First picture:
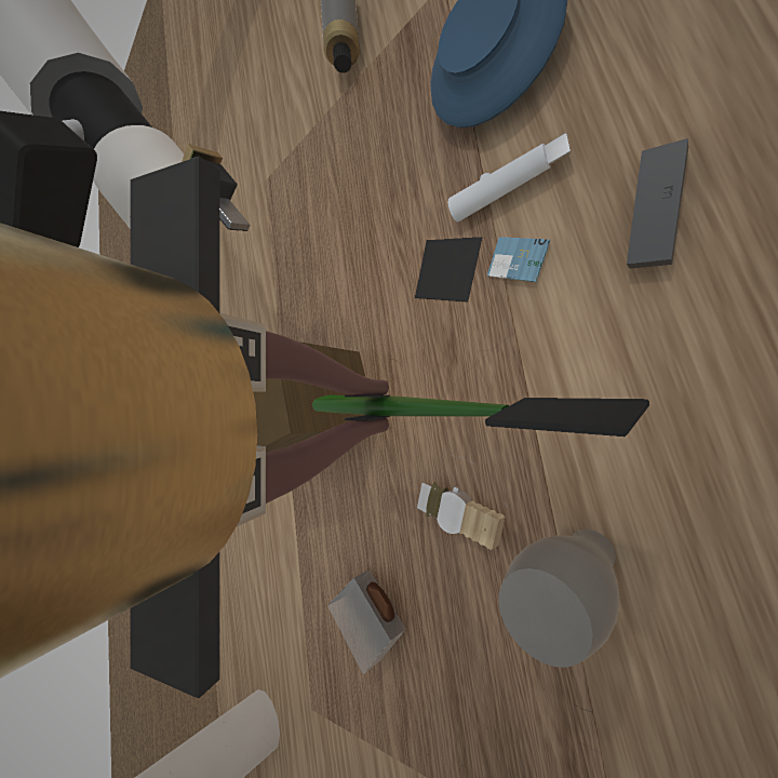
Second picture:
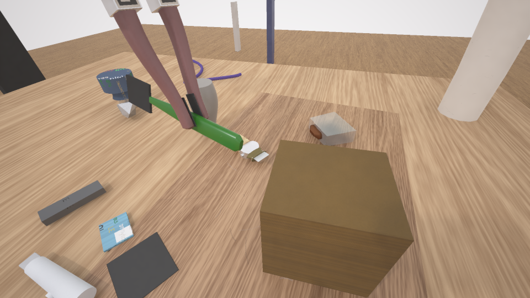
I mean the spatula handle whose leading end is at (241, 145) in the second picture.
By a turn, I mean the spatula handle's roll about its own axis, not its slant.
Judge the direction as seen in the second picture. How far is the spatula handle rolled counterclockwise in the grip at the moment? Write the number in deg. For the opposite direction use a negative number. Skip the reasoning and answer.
-13
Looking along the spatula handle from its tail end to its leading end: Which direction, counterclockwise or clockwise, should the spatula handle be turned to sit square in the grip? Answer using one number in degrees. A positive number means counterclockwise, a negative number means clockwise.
-13
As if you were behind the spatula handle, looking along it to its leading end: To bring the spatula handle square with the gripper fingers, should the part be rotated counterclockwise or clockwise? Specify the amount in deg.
clockwise, 13 degrees
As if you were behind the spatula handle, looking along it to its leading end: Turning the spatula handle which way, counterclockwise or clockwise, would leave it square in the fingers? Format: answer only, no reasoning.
clockwise
